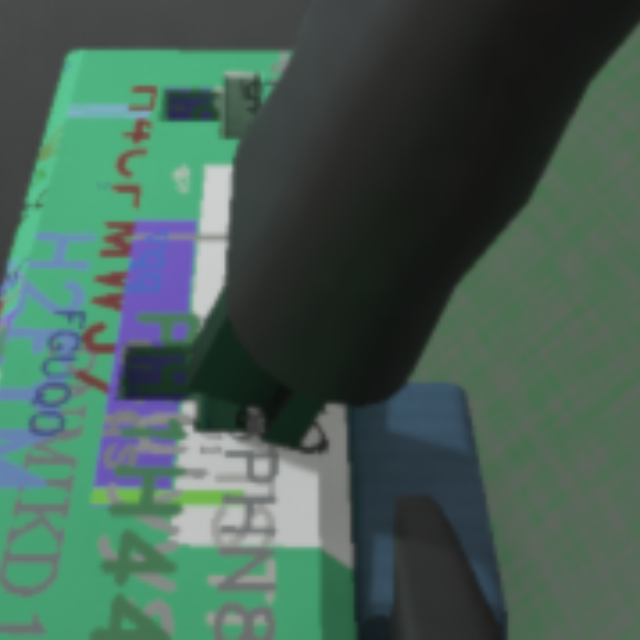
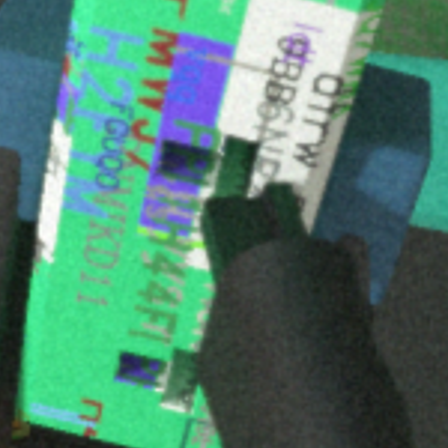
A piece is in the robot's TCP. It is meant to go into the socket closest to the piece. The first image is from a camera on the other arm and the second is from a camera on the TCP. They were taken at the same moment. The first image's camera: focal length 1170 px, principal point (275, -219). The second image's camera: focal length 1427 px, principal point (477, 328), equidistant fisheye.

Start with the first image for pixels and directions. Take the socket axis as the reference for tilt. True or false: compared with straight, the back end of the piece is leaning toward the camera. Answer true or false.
true
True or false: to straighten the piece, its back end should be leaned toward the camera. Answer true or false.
false
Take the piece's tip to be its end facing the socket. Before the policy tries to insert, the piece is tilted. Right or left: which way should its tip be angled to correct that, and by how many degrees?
Right, 20.5 degrees
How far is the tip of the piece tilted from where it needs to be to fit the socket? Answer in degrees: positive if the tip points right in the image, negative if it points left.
-20.5°
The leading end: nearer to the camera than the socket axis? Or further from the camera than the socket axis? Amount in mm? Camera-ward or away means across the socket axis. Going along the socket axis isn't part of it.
Nearer, 2.6 mm
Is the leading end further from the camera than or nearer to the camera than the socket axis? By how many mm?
Nearer, 2.6 mm
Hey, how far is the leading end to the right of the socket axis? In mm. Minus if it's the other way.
3.9
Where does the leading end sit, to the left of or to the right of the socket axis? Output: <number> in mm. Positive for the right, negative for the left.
3.9
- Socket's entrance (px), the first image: (186, 371)
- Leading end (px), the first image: (242, 384)
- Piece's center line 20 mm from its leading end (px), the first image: (353, 189)
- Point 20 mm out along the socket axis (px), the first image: (179, 156)
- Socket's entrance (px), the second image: (206, 170)
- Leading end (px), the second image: (240, 209)
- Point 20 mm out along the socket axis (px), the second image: (169, 310)
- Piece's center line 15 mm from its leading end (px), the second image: (275, 325)
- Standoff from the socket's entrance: 1.7 mm
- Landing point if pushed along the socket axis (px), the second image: (243, 198)
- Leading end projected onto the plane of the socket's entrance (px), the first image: (242, 400)
